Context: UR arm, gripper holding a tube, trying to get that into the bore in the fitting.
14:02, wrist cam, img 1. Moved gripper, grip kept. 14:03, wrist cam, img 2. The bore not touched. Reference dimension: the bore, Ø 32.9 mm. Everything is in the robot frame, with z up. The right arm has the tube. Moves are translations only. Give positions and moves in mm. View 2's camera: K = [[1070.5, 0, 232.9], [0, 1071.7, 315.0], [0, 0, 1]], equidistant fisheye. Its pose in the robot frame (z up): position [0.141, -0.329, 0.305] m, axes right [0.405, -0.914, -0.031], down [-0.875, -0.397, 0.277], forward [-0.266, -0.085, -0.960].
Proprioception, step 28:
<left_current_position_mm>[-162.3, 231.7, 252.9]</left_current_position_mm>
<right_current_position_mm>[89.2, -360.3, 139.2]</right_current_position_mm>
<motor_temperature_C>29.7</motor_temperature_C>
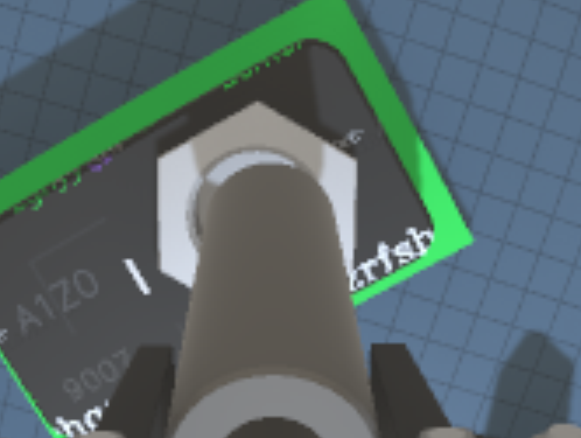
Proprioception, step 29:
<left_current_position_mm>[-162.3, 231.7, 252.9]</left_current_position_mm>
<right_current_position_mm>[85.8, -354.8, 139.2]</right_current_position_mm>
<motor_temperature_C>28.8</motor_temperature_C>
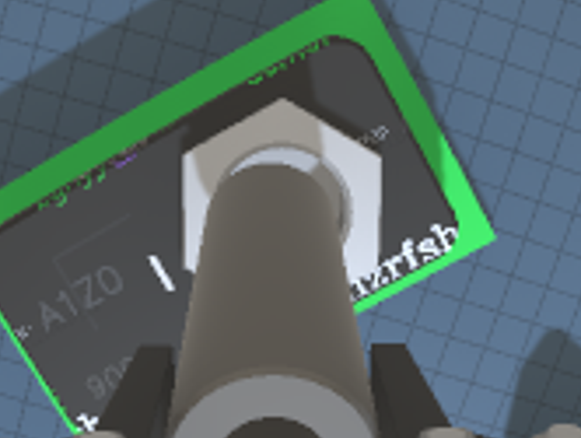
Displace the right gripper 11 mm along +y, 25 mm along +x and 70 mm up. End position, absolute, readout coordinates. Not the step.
[110.8, -343.8, 209.2]
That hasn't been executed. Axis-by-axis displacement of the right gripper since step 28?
[-3.4, 5.5, 0.0]
